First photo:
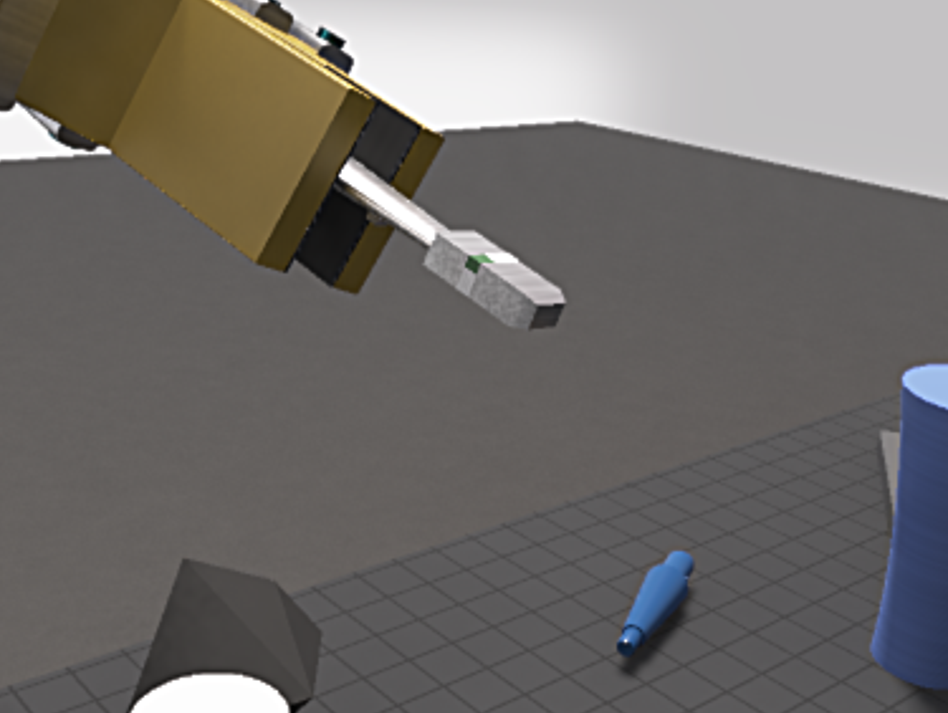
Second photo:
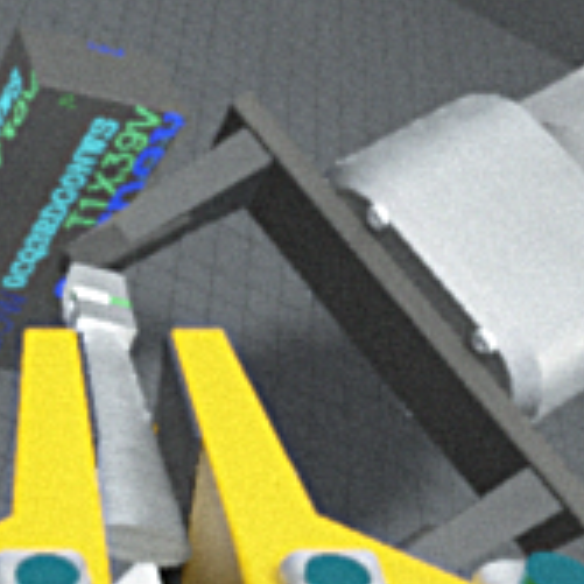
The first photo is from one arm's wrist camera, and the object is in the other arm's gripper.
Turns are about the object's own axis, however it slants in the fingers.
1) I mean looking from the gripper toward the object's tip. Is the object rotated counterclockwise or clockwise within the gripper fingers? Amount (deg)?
15° clockwise
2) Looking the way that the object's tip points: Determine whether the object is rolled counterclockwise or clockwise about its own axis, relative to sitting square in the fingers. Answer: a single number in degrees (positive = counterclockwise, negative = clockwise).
-15
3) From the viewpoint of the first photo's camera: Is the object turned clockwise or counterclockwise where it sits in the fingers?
Counterclockwise
